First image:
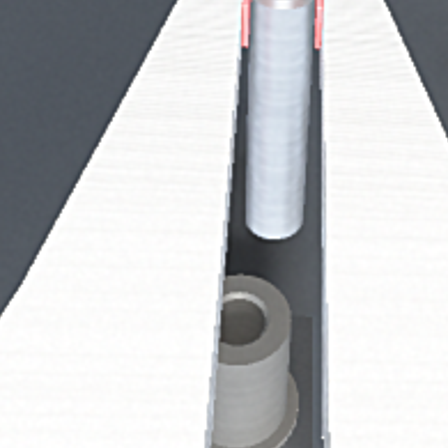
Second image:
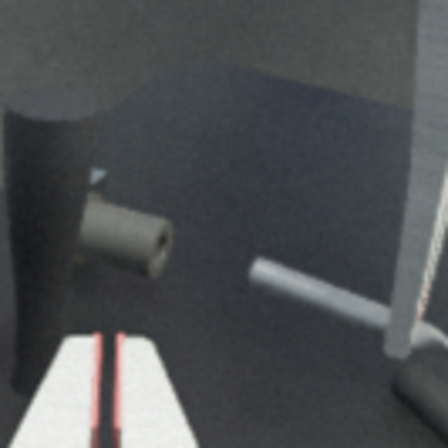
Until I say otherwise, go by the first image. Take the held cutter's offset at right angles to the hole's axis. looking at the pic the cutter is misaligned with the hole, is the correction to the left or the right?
to the left

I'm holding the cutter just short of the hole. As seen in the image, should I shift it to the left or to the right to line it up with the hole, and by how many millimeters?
To the left, 4.8 mm

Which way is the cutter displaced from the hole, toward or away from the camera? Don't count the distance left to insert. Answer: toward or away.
toward

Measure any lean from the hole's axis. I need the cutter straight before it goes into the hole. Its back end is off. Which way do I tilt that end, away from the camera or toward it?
Toward the camera.
